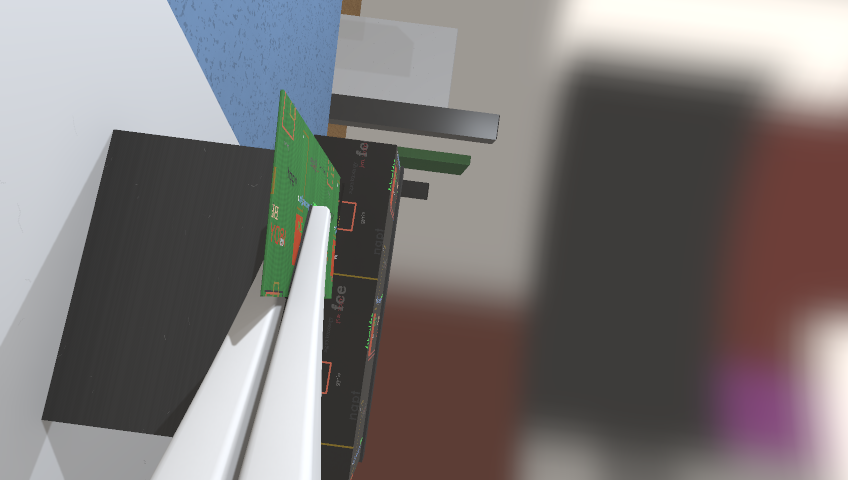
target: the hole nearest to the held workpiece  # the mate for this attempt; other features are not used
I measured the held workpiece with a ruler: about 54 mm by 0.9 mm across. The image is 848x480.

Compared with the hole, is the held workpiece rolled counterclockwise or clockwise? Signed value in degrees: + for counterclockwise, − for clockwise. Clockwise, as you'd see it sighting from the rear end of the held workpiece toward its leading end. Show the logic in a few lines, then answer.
Across its leading end, its midline runs from (330, 295) to (339, 180)
Matched to the hole, that would run from (325, 294) to (344, 180)
So it's rolled about 5° counterclockwise
Answer: 5
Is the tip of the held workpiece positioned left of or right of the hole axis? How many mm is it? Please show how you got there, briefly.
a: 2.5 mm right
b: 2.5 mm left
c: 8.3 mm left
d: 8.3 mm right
Leading end at (335, 236), hole at (334, 238)
Gap along the axis ≈ 12.1 mm
Pushed straight in, it lands at (339, 240)
Its miss has a component of 5.4 px right
Scale that way ≈ 2.15 px/mm
Offset = 5.4 / 2.15 = 2.5 mm
Answer: a
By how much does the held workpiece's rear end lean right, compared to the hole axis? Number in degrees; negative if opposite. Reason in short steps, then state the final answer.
Leading end at (335, 236)
50 mm back along its center line: (307, 215)
If it were straight, that would be at (306, 215)
The difference has a component of 0.2 px right
At about 3.02 px/mm, that's 0.2 / 3.02 = 0.1 mm
Its rear end leans asin(0.1 / 50) = 0° that way
Answer: 0
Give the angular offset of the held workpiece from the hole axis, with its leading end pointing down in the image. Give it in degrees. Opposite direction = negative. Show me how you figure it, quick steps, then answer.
Leading end at (335, 236)
50 mm back along its center line: (307, 215)
If it were straight, that would be at (306, 215)
The difference has a component of 0.2 px down in the image
At about 2.97 px/mm, that's 0.2 / 2.97 = 0.1 mm
Its rear end leans asin(0.1 / 50) = 0° that way
Answer: 0
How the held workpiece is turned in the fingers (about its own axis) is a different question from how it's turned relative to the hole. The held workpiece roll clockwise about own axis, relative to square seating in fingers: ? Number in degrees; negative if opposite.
0
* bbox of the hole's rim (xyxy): [324, 184, 344, 295]
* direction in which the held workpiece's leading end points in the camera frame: [-0.01, 0.15, 0.99]
